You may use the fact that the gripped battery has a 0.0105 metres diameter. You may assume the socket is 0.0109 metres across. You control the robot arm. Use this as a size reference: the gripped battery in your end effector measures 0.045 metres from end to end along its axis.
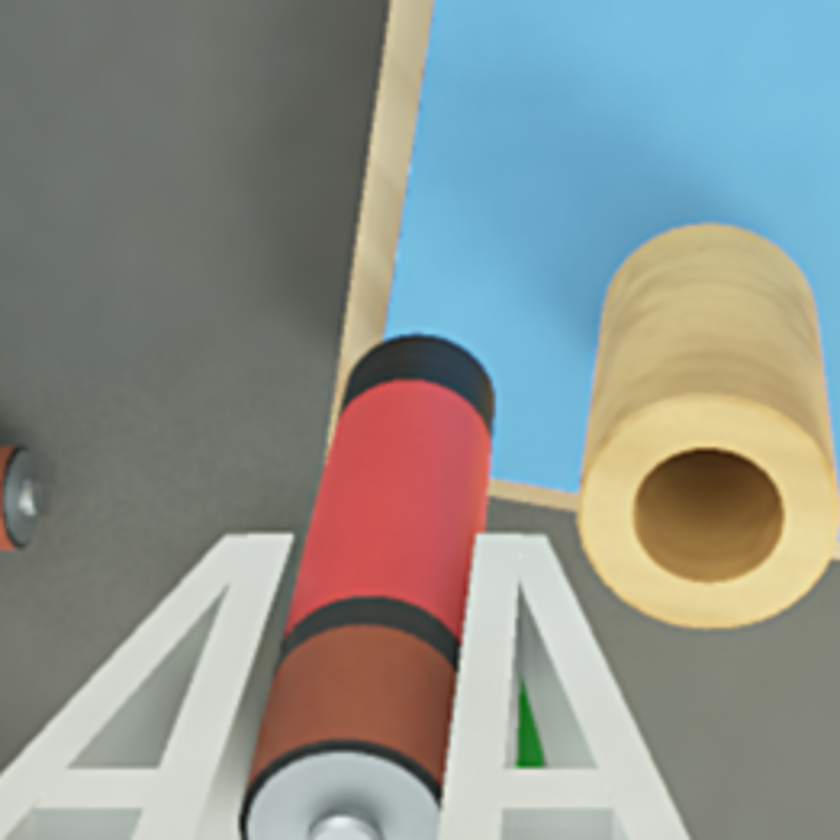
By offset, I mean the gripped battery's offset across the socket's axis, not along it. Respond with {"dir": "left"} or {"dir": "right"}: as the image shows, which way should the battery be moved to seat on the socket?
{"dir": "right"}

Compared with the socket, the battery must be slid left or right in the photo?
Right

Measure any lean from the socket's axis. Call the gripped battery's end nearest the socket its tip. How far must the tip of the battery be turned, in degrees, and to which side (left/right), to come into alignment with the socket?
4 degrees, right

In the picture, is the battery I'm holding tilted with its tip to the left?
Yes

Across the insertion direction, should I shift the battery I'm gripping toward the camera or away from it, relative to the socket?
I should shift it away from the camera.

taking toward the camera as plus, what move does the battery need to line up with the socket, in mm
-7.1 mm

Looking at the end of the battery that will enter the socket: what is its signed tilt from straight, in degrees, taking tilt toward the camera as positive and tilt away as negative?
2°
